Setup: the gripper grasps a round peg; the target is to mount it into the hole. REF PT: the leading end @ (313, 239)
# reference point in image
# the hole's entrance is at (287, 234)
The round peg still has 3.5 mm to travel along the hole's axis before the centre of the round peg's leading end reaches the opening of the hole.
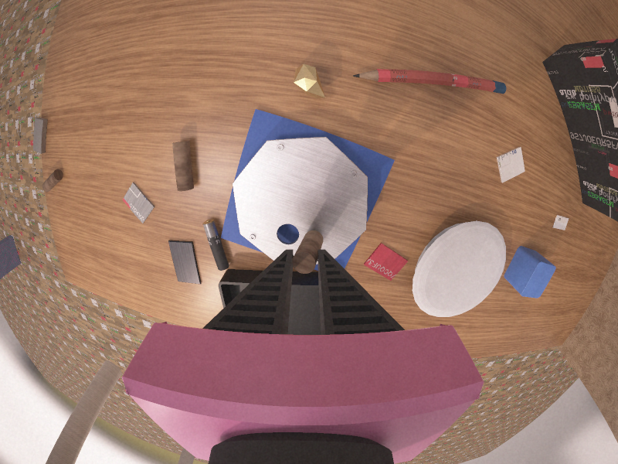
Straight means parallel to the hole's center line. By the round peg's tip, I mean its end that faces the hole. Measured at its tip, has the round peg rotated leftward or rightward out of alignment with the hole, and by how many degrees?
Rightward, 8°
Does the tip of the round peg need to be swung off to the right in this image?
No.
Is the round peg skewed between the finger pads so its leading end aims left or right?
right
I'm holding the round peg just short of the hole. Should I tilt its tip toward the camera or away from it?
Toward the camera.
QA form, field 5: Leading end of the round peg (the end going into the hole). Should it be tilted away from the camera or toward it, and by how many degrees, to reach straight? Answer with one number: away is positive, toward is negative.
-3°
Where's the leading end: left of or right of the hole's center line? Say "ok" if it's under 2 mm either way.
right
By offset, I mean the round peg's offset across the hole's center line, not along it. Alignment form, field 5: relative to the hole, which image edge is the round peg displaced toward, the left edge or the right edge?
Right edge
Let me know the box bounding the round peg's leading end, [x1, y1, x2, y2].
[304, 230, 323, 248]
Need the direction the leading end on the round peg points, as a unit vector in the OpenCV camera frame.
[0.17, -0.33, 0.93]
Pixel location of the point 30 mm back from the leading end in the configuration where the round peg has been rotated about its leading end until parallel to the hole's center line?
(312, 260)
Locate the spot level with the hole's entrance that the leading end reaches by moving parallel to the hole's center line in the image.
(313, 237)
